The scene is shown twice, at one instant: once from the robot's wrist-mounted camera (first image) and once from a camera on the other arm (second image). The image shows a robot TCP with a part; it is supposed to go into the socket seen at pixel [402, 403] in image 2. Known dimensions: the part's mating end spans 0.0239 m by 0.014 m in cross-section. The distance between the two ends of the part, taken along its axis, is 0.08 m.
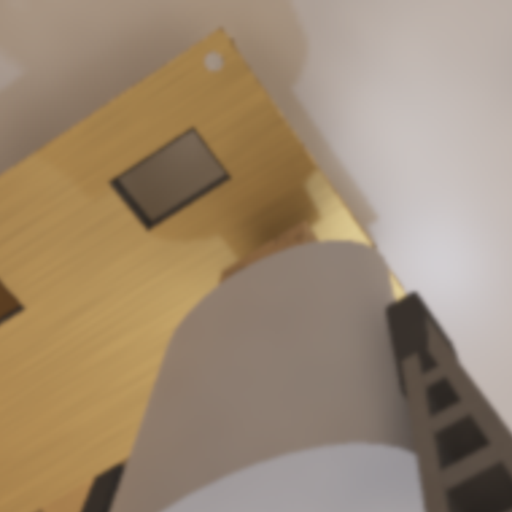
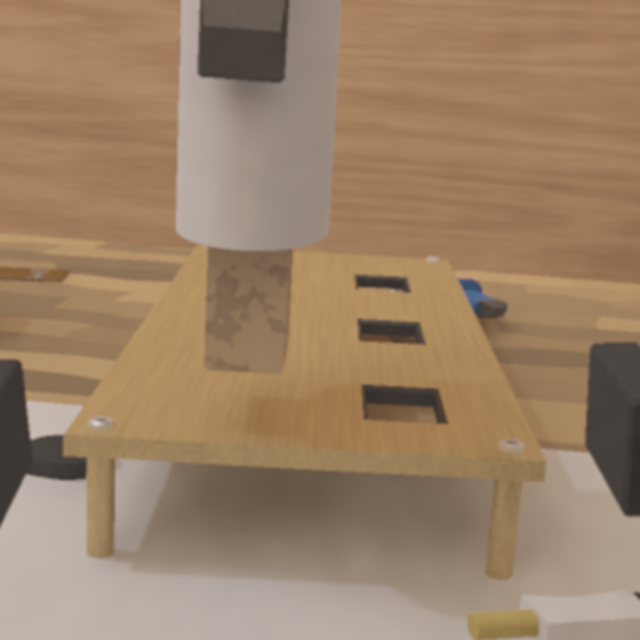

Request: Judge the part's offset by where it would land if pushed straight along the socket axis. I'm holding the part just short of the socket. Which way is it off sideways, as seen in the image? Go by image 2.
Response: Left.

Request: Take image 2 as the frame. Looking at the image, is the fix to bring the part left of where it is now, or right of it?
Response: The fix is to bring it right.

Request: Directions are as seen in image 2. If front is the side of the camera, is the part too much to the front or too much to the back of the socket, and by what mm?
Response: Too much to the front, 13 mm.

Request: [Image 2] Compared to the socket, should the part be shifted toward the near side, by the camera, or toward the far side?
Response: Toward the far side, 13 mm.

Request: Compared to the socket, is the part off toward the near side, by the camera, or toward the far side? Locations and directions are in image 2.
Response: Toward the near side, 13 mm.
